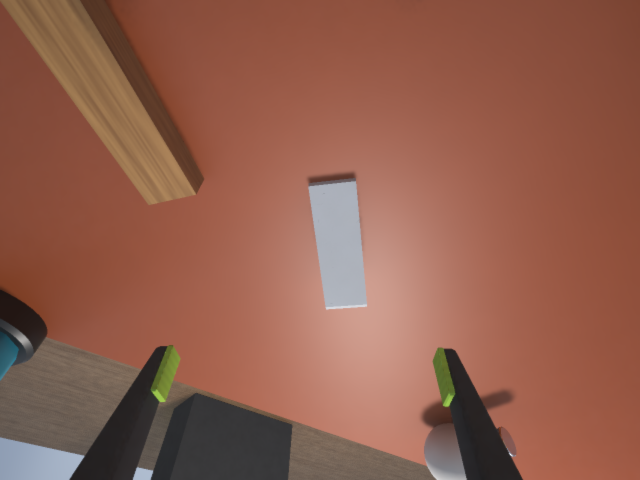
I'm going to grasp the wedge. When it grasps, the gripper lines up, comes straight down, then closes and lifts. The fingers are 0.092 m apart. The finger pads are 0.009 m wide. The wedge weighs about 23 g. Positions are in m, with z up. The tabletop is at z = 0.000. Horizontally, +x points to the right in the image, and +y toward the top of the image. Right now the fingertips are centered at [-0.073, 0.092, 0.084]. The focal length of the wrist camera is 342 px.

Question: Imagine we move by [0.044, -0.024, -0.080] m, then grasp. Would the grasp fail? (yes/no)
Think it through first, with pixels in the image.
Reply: Open fingertips: [310, 250] and [471, 249]
Their height above the table: 0.004 m
Way in: clear.
The fingers overlap it by 0.016 m from their tips.
Width at the pads: 0.023 m
Once gripped, the pads press on it head-on.
Weight: about 23 g
Center of mass: [341, 255], 0.001 m horizontally from the middle of where it's gripped
The pads can hold that.
Answer: no
